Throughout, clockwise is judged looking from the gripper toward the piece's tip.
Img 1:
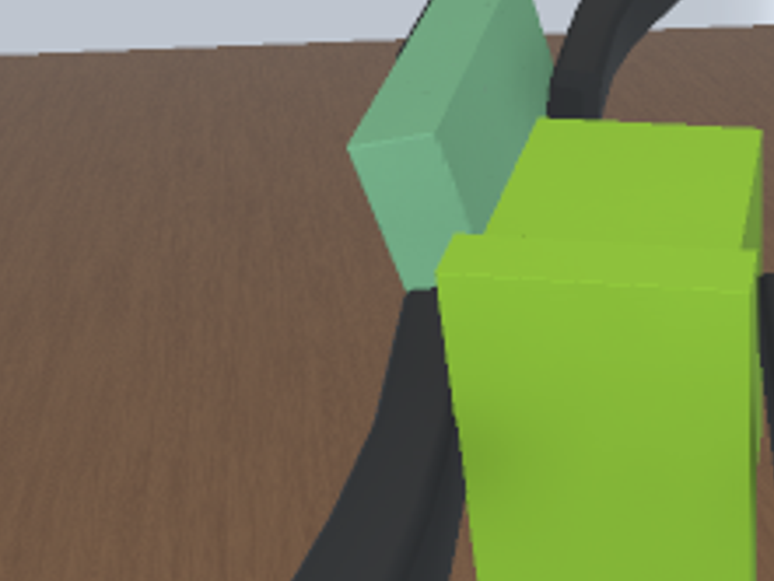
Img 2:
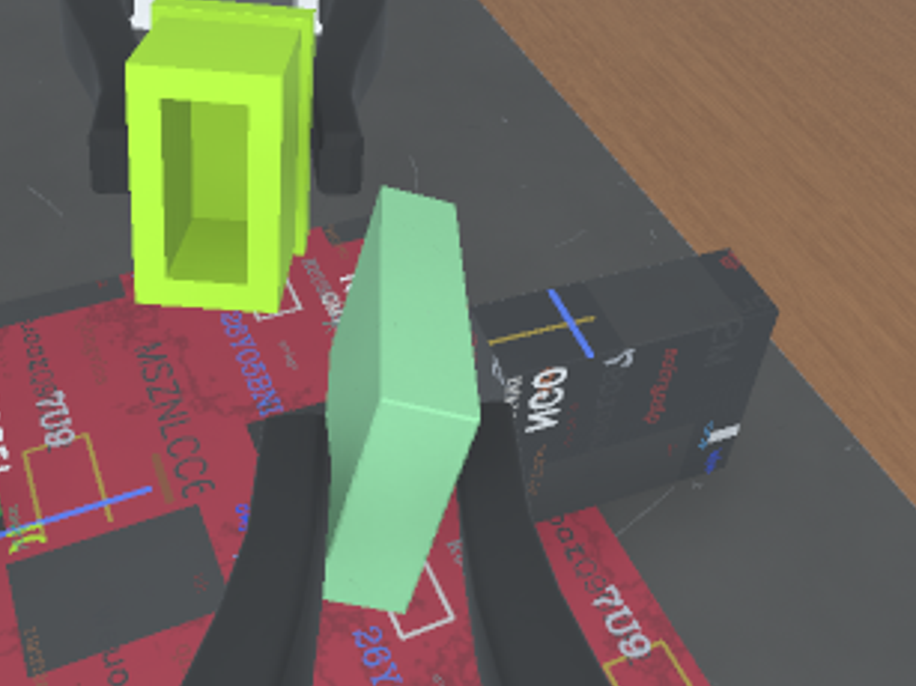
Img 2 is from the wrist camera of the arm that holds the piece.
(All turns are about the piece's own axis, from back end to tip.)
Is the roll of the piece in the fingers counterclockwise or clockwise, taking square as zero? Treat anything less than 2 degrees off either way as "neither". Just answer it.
Clockwise
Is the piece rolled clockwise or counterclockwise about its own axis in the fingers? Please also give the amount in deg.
19 degrees clockwise
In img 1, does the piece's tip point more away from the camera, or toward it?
Toward
